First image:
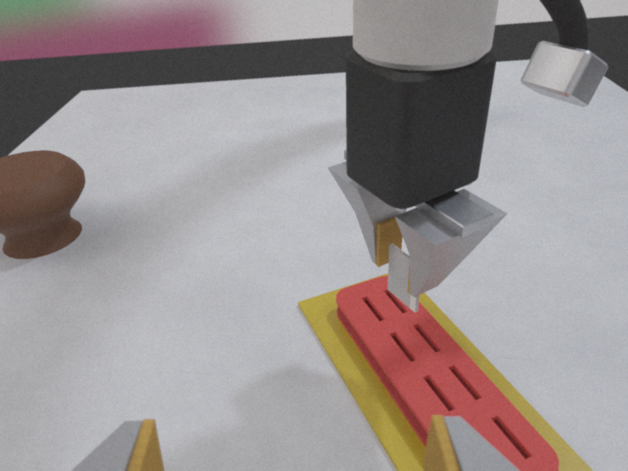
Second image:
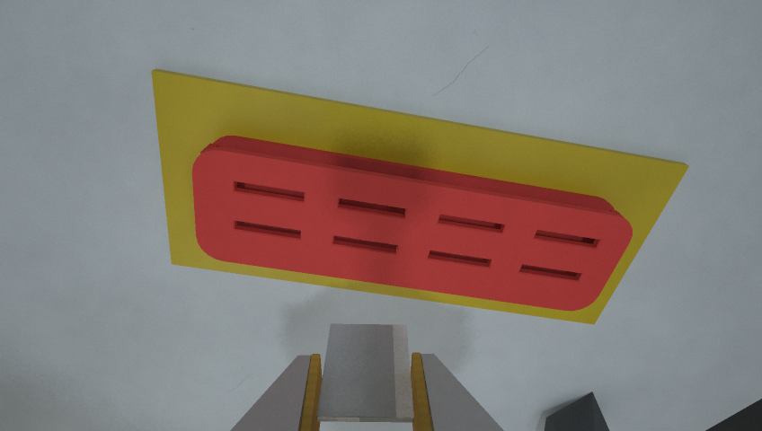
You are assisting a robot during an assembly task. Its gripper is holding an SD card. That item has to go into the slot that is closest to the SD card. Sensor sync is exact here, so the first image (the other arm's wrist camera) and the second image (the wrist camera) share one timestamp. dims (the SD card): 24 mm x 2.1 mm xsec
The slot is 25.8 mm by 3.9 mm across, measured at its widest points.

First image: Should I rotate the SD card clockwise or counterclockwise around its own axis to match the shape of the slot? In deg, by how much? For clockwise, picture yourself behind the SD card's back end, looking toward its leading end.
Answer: 9 degrees clockwise
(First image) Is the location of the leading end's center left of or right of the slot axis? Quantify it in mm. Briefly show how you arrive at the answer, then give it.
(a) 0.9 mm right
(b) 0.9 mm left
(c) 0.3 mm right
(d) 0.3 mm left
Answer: Leading end at (402, 300), slot at (402, 346)
Gap along the axis ≈ 40.4 mm
Pushed straight in, it lands at (401, 351)
Its miss has a component of 1.5 px left
Scale that way ≈ 1.68 px/mm
Offset = 1.5 / 1.68 = 0.9 mm
=> b
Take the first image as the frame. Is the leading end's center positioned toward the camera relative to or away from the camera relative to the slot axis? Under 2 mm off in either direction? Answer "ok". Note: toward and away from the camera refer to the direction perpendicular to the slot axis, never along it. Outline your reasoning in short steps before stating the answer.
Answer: The first image: leading end at (402, 300), slot at (402, 346)
The second image: leading end at (368, 326), slot at (365, 245)
Let g be the gap along the axis, d the offset away from the first image's camera, and s the offset to the right in the first image
s ≈ -0.9 mm
In the first image it looks 25.2 mm out along the axis: 0.7 g + 0.71 d = 25.2
In the second image it looks 25.4 mm out along the axis: 0.56 g - 0.49 d - 0.67 s = 25.4
Solving: g = 40.4 mm, d = -4.4 mm
=> Toward
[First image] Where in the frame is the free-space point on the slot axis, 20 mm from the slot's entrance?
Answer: (403, 321)
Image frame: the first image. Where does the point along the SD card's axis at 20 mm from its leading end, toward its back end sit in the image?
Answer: (403, 272)
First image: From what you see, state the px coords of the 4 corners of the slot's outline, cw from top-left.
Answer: (389, 333), (395, 331), (416, 359), (410, 361)
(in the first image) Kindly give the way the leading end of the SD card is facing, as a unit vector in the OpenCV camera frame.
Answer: [0.05, 0.83, 0.55]
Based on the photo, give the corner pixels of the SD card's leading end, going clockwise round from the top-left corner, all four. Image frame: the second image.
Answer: (330, 323), (406, 324), (406, 329), (330, 328)
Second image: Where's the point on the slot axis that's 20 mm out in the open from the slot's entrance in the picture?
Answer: (362, 276)
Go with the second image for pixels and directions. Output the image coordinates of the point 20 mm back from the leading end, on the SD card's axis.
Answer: (366, 379)
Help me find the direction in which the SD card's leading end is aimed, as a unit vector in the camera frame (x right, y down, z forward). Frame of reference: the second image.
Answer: [0.00, -0.48, 0.88]
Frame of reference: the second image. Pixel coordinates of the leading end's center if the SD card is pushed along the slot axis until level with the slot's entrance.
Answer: (372, 252)
